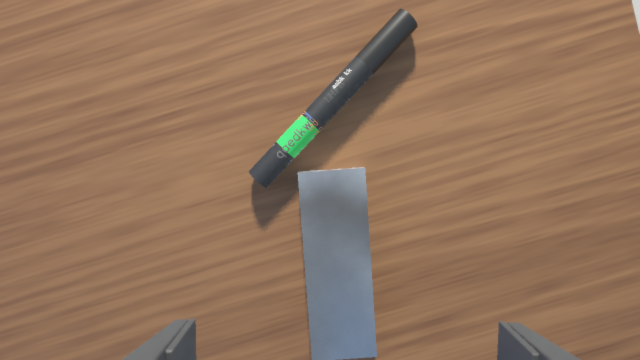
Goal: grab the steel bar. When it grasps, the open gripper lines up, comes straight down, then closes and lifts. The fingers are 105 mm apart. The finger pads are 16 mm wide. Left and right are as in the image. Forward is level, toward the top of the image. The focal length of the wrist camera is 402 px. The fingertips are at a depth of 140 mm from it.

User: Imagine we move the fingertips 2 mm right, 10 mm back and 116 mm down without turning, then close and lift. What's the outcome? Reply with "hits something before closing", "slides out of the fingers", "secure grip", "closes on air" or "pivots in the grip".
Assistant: closes on air

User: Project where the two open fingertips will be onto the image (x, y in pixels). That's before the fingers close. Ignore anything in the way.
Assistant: [256, 269] and [420, 270]

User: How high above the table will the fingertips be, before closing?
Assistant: 18 mm
